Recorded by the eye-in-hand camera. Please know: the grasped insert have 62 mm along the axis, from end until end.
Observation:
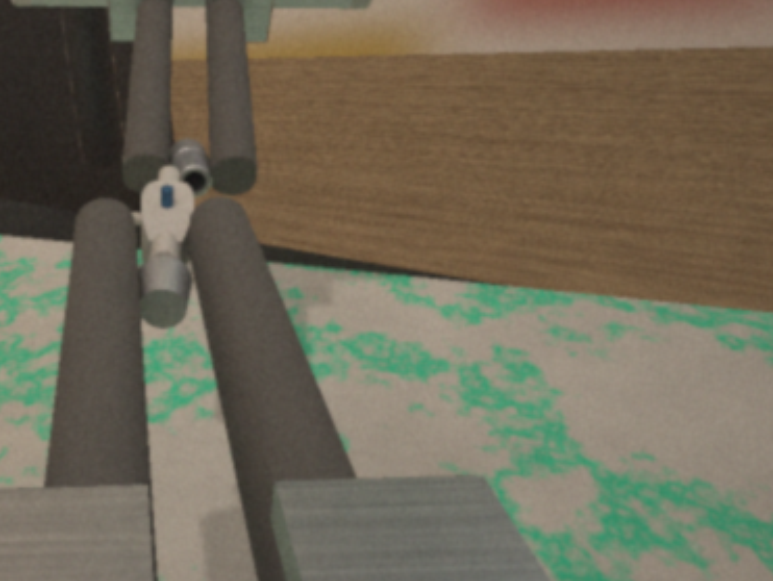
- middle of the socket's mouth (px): [194, 181]
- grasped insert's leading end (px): [169, 174]
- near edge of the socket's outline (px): [192, 171]
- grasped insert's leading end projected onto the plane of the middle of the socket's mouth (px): [169, 173]
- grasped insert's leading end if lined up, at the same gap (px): [194, 182]
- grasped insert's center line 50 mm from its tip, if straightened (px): [183, 251]
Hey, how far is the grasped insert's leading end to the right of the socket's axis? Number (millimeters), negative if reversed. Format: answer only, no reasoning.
-7
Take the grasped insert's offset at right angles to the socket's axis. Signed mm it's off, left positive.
7 mm
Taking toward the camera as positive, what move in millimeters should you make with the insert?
-4 mm
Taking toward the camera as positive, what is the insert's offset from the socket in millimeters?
4 mm
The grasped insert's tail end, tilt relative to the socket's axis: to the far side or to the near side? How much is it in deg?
far side, 5°
